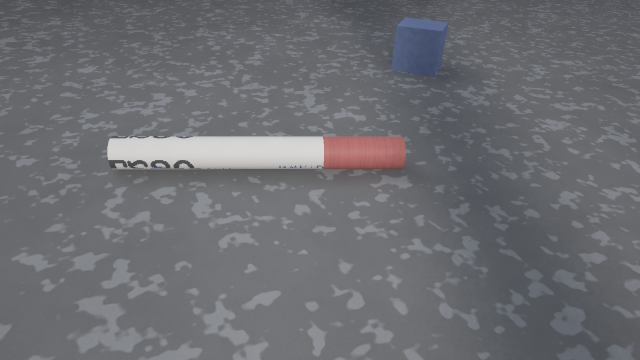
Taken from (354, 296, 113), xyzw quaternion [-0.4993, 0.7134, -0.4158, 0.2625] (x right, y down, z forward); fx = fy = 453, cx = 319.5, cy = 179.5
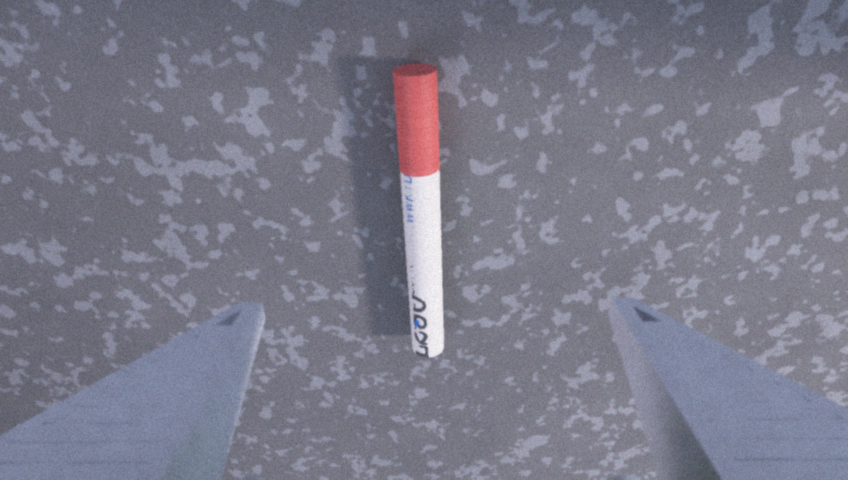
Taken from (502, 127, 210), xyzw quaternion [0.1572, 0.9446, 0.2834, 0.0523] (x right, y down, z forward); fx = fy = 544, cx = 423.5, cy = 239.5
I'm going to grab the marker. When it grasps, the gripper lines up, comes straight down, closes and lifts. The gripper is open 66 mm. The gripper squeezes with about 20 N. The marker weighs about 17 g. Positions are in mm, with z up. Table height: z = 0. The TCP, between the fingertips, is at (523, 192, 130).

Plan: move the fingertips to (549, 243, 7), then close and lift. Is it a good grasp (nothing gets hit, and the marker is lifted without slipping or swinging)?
Yes
